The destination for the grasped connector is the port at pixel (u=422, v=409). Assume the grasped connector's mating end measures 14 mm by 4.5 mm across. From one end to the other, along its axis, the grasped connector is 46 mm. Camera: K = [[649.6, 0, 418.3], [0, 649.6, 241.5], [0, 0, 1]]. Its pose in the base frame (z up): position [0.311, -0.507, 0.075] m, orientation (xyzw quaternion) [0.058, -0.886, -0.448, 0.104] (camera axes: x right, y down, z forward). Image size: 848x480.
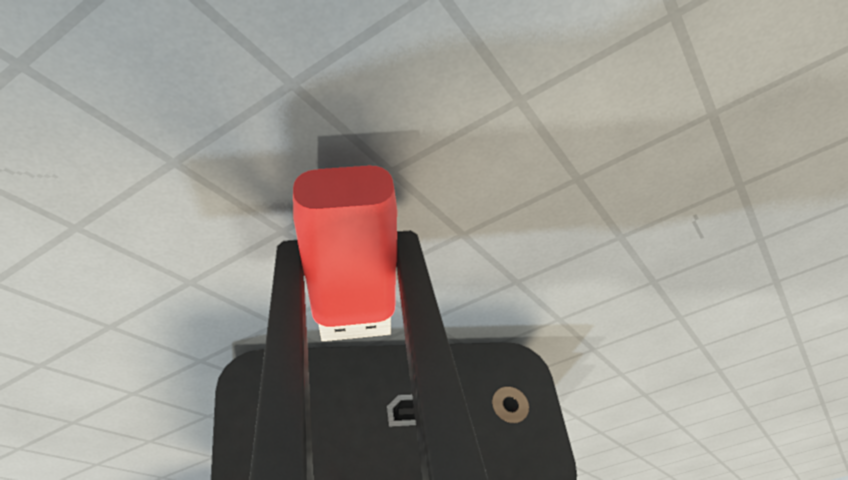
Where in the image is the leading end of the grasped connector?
[355, 328]
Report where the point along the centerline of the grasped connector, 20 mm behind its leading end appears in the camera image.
[351, 277]
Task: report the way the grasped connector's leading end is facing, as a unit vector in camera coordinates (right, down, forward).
[-0.04, 0.57, 0.82]
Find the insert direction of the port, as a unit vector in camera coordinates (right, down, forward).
[-0.20, 0.59, 0.78]
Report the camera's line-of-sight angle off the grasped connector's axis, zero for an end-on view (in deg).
27.6°
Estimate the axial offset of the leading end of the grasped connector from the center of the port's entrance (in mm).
25.0 mm
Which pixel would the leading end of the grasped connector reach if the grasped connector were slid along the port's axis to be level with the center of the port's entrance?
[342, 380]
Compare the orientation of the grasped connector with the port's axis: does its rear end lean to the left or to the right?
left
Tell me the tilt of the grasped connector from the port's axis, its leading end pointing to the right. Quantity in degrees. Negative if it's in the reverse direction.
7.9
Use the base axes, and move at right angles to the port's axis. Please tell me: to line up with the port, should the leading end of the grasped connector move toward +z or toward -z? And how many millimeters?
+z, 8.2 mm
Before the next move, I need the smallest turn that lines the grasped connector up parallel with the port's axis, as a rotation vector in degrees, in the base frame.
[1, 0, -9]
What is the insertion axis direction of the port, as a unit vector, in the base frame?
[0.00, 1.00, 0.00]
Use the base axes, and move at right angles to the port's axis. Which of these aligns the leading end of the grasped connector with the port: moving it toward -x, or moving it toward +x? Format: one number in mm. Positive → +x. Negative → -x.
-18.3
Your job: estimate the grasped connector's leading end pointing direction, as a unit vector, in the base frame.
[-0.16, 0.99, -0.01]
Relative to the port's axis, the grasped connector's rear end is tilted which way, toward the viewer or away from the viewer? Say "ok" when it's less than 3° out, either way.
toward
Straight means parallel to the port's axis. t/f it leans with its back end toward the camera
true
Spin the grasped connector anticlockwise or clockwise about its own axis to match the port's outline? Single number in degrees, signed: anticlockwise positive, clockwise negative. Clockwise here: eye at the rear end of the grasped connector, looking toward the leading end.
0.0
